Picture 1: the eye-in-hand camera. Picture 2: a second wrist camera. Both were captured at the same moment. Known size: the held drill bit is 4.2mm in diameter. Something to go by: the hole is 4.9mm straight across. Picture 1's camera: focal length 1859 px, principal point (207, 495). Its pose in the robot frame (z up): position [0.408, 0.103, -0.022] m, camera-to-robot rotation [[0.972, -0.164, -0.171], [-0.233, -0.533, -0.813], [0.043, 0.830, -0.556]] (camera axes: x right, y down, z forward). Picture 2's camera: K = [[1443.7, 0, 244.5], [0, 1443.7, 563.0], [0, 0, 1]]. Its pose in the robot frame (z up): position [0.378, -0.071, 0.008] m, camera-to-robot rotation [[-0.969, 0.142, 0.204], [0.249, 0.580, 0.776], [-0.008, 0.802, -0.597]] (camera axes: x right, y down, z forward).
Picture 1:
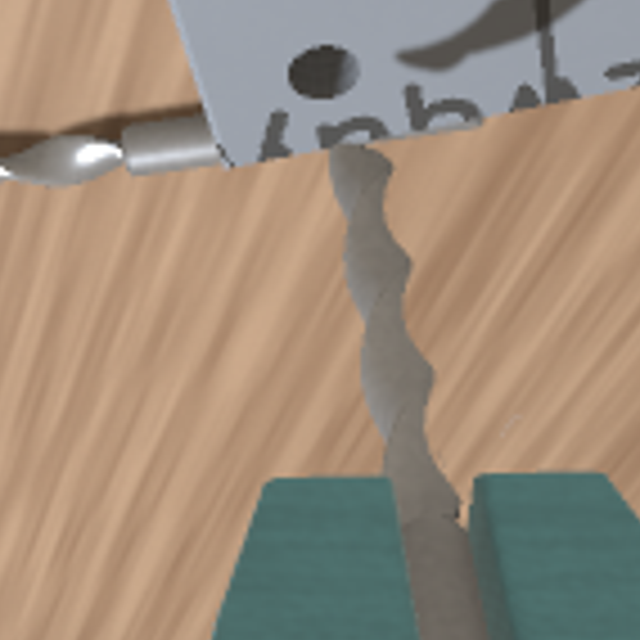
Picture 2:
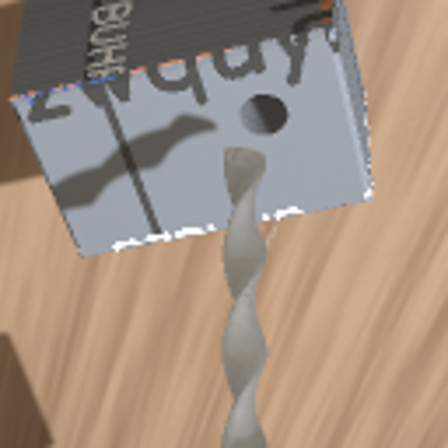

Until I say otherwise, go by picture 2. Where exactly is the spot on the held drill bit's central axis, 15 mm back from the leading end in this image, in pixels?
(245, 285)

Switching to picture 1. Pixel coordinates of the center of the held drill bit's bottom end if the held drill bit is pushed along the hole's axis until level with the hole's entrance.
(350, 80)

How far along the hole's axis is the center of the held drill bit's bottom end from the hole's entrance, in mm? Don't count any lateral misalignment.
7.1 mm

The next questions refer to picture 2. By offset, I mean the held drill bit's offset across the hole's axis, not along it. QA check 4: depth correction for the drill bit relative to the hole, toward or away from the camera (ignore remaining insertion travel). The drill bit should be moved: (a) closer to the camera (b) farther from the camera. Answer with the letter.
b

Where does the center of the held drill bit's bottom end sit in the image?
(245, 154)

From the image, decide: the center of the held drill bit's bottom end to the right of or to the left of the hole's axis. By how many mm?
1.8 mm left

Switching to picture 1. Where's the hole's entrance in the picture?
(323, 73)

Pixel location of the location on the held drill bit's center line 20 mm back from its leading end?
(393, 349)

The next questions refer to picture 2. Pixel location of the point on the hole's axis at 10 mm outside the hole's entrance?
(263, 179)

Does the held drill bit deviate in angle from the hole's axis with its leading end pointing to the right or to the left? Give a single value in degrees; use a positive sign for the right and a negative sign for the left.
0

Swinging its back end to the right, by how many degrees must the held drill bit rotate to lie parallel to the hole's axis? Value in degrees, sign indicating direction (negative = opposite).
0

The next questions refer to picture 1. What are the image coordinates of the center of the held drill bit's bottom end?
(359, 157)

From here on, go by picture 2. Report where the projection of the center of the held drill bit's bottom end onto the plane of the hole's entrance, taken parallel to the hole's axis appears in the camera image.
(245, 109)

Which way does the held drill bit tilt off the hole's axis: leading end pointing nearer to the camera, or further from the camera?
Nearer

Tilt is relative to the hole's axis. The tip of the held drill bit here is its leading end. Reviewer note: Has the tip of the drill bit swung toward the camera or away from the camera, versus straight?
The tip has swung 13° toward the camera.

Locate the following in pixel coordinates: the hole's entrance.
(263, 115)

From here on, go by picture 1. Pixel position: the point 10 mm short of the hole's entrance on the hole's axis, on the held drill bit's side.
(336, 183)

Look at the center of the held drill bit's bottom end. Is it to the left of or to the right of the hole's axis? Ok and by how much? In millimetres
1.7 mm right
